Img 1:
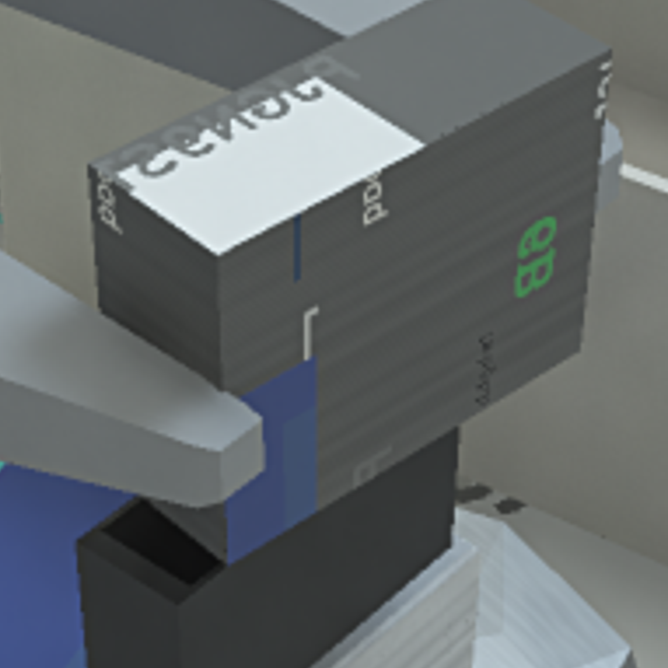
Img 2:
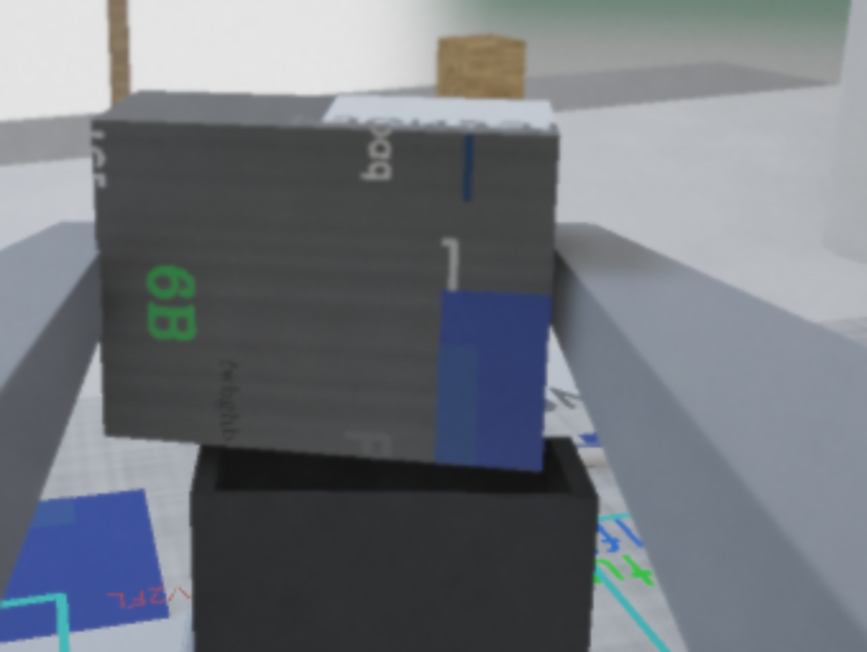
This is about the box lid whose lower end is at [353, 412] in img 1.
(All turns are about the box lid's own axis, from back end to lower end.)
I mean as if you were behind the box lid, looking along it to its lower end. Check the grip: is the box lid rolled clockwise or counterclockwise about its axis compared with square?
clockwise
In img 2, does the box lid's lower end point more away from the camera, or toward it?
away
